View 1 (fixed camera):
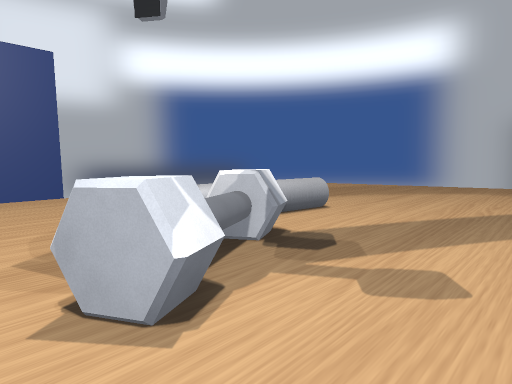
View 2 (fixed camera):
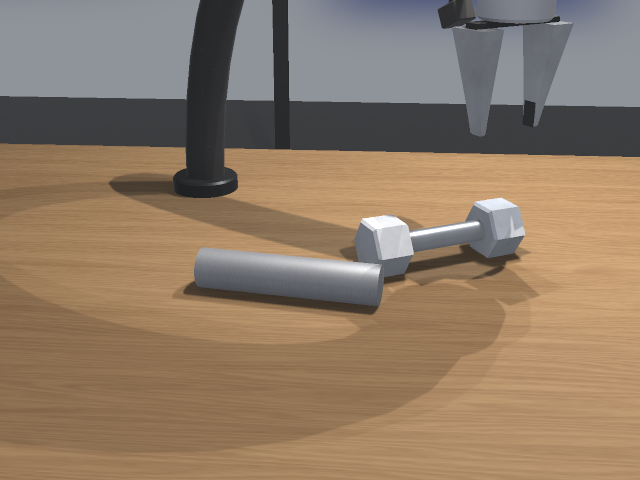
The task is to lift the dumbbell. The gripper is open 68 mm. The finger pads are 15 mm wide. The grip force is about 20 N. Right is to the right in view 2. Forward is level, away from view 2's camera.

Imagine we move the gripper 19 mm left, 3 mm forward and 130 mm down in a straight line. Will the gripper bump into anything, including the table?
Yes
